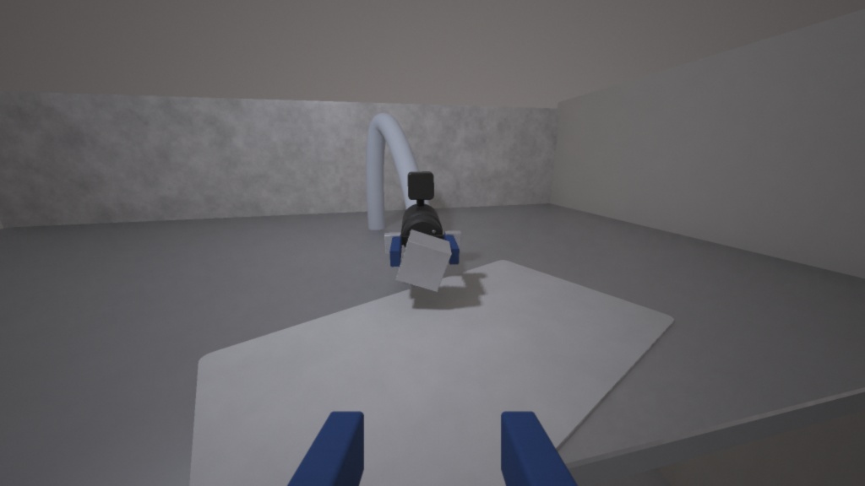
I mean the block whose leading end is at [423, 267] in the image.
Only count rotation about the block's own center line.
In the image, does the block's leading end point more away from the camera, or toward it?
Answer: Toward

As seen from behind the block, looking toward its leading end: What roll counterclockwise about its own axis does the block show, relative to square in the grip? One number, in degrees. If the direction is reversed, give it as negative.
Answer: 19

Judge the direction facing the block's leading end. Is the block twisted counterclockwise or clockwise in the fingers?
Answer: Clockwise
